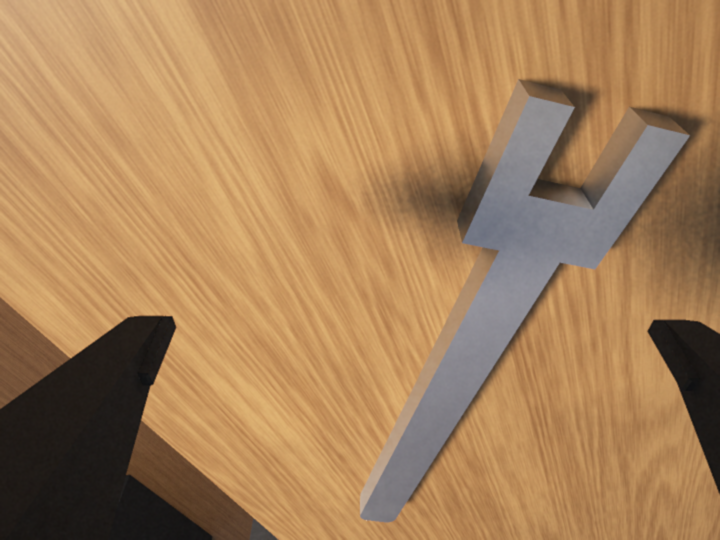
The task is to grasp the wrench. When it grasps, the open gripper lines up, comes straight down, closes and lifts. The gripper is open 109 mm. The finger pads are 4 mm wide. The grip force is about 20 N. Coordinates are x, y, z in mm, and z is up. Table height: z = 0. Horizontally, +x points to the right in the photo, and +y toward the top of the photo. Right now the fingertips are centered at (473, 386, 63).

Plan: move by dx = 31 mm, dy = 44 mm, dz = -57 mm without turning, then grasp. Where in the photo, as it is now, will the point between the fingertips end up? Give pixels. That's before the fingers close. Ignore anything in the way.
(528, 46)

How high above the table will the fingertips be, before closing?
6 mm

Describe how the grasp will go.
The fingers miss it, and close on air.

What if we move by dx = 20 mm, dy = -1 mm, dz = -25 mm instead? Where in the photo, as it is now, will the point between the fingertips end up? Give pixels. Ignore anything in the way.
(478, 256)
